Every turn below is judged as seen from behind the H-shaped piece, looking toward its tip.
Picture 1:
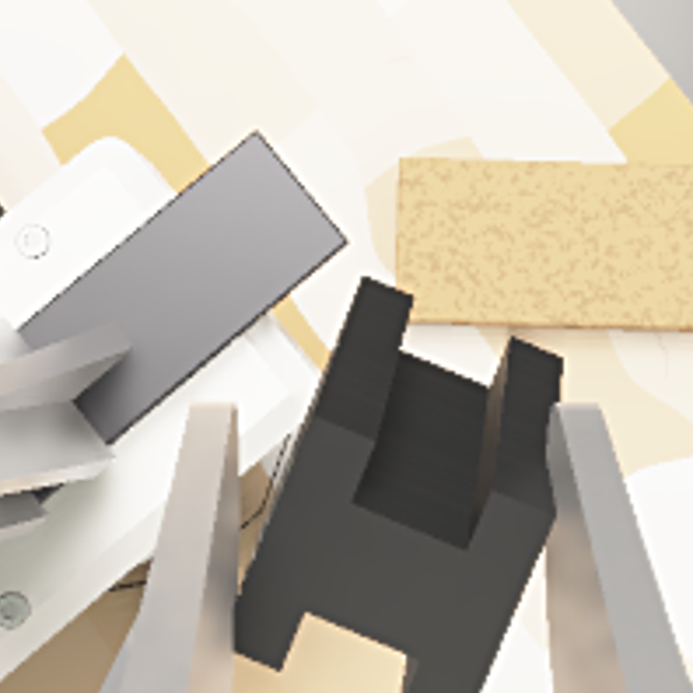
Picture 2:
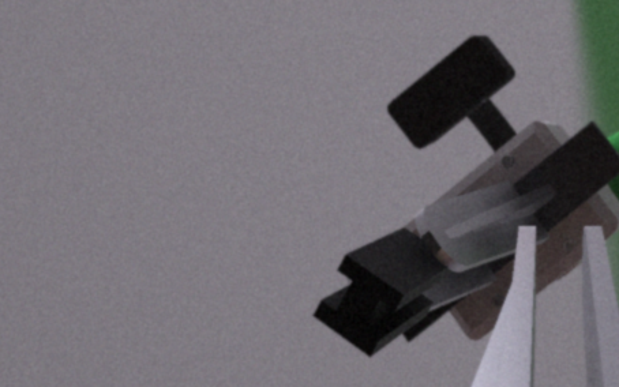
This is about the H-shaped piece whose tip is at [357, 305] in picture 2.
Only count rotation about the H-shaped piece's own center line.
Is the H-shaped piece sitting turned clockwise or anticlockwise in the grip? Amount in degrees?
clockwise, 21 deg
